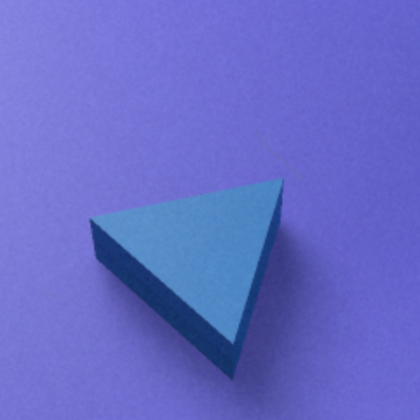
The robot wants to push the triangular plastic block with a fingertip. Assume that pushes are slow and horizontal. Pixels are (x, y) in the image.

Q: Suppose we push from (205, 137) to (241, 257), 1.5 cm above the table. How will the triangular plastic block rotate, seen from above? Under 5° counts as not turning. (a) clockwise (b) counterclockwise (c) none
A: a
